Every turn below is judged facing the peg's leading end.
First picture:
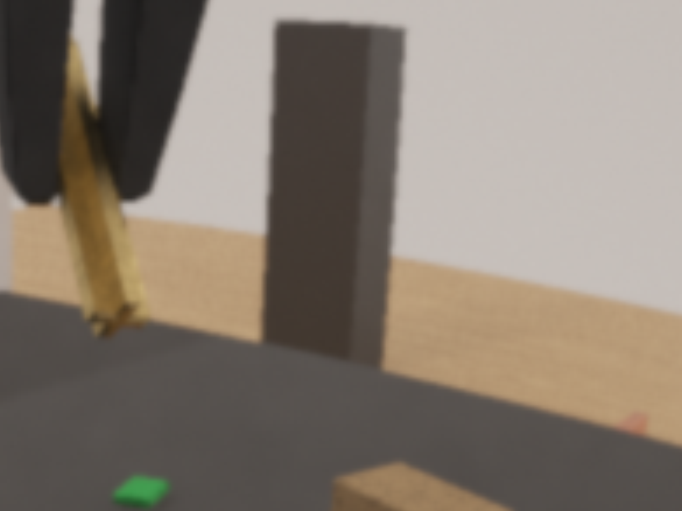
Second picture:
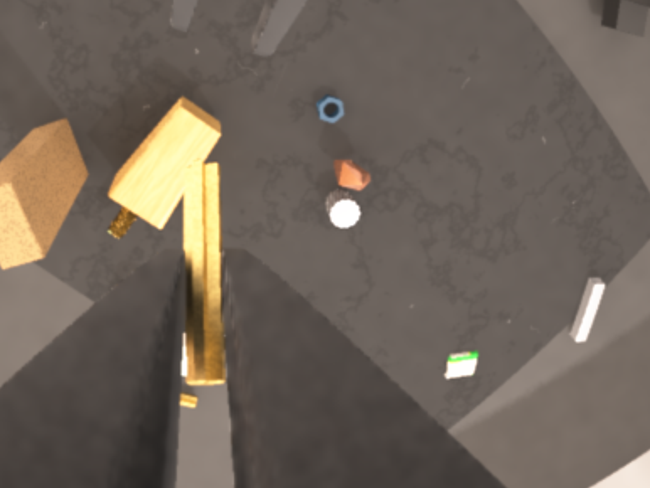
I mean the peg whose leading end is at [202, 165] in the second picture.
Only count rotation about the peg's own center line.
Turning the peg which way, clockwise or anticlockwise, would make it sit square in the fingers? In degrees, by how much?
Anticlockwise, 17°

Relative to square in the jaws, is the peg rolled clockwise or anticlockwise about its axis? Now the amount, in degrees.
Clockwise, 17°
